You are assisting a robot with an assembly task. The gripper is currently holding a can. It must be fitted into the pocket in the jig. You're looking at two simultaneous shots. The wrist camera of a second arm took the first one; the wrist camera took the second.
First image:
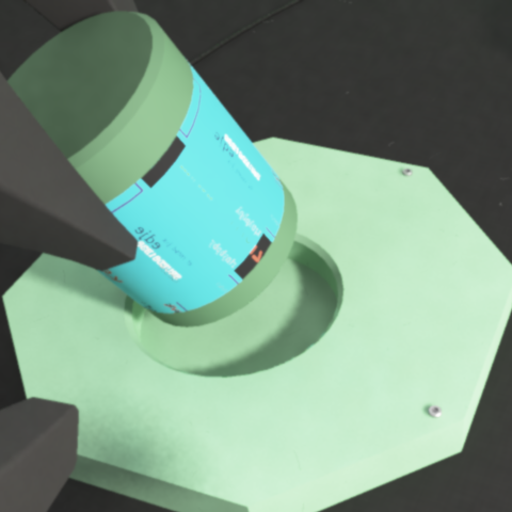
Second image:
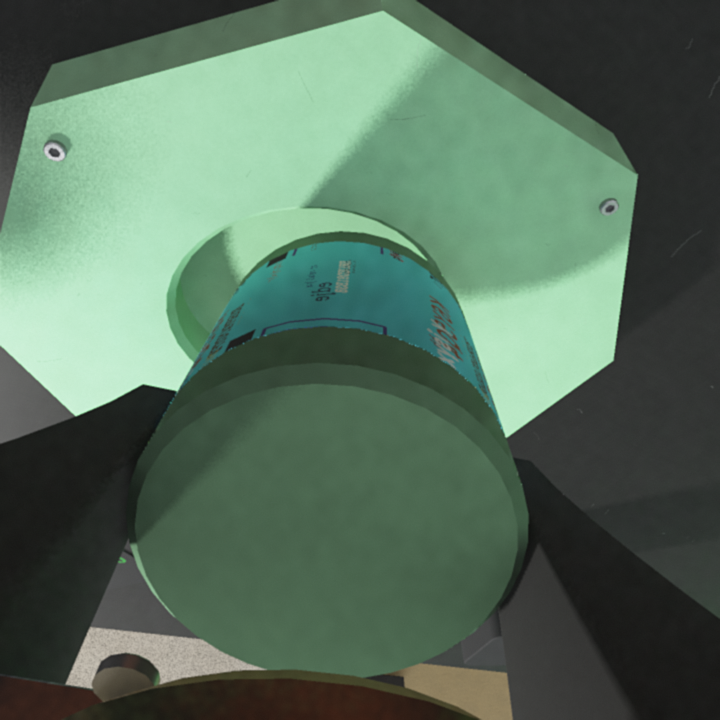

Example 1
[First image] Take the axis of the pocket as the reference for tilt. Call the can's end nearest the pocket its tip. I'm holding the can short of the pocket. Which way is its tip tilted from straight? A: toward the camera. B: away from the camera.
B
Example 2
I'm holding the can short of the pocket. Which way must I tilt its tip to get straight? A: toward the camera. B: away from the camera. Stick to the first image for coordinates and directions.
A
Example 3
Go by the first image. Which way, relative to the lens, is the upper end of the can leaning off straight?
Toward the lens
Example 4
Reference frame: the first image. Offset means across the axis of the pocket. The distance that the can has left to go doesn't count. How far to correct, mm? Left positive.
-1.4 mm
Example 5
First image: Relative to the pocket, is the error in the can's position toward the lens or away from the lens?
Away from the lens
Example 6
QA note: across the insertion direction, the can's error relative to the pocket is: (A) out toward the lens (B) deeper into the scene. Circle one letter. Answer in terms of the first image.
B
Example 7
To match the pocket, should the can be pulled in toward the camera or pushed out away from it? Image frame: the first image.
Pulled in
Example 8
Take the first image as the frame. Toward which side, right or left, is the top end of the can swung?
left
